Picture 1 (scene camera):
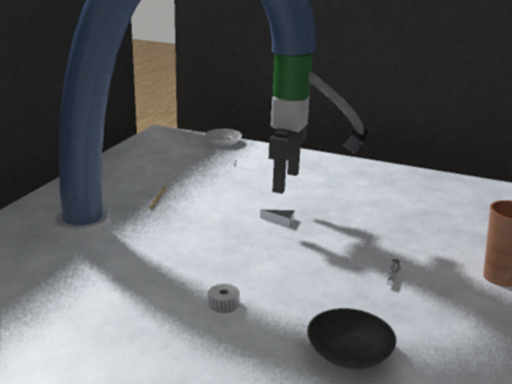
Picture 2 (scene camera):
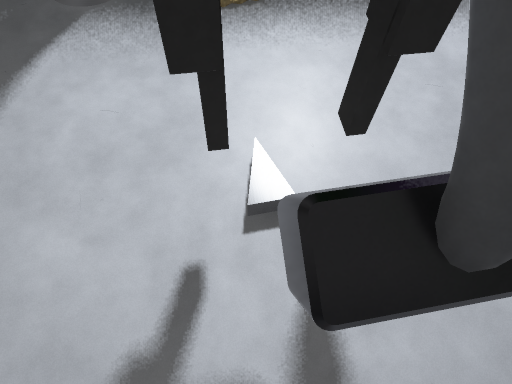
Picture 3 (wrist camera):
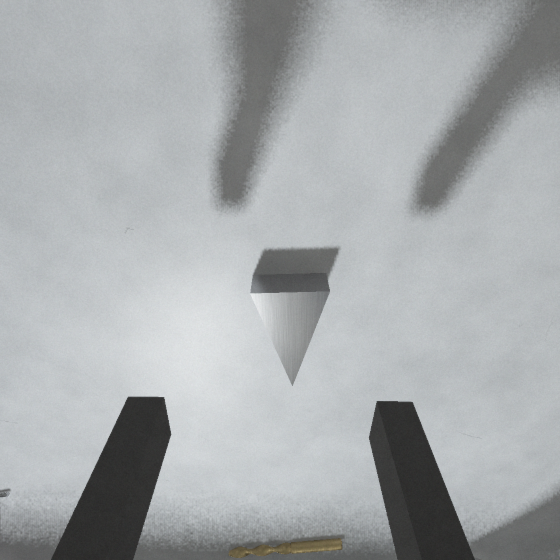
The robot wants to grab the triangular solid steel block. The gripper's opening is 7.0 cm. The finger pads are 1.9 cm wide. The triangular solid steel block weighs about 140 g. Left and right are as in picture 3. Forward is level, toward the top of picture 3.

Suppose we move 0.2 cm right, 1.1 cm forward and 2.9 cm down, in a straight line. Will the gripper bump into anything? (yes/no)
no
